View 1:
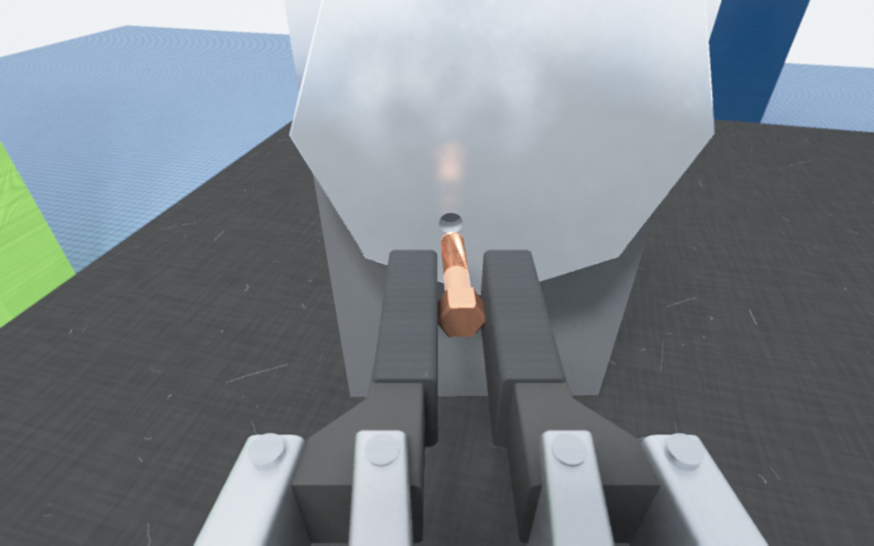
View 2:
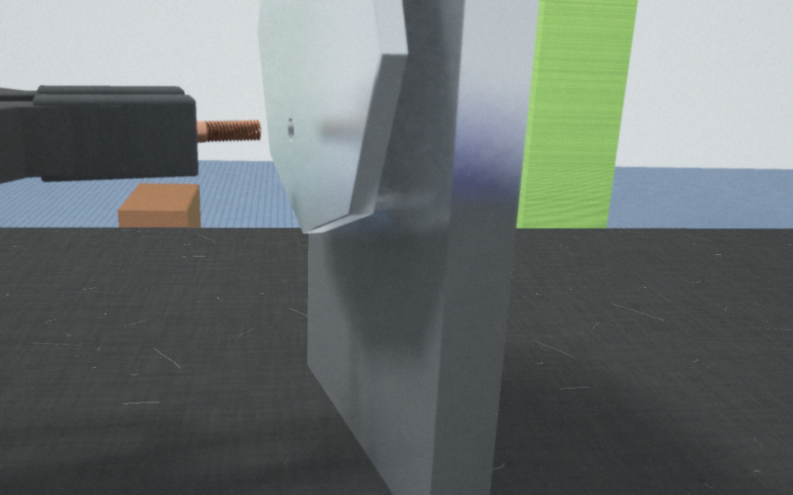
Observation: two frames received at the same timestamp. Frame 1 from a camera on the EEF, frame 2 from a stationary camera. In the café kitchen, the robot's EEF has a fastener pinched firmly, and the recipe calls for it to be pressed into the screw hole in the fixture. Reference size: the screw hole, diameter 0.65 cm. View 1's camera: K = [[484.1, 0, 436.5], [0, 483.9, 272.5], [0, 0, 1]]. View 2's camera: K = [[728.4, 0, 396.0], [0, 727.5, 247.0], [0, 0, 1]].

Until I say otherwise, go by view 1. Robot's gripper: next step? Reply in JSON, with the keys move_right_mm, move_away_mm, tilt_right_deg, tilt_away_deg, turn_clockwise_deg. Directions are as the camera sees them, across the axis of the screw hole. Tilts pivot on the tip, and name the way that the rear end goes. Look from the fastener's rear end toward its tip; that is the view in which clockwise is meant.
{"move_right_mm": -0.1, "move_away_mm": 0.0, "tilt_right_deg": -2, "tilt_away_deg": 0, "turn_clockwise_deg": 0}
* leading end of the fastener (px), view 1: (452, 241)
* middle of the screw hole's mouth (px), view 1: (450, 223)
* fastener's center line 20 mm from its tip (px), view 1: (458, 290)
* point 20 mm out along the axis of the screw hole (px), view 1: (453, 266)
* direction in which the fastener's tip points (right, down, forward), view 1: [-0.04, -0.61, 0.80]
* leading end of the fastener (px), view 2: (258, 130)
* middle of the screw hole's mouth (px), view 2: (290, 129)
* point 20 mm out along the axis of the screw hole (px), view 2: (217, 131)
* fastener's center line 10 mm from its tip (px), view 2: (222, 131)
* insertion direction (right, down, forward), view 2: [0.92, -0.08, 0.39]
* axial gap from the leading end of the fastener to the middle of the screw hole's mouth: 8.9 mm
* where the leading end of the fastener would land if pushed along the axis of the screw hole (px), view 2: (290, 129)
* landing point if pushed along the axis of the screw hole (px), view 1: (451, 223)
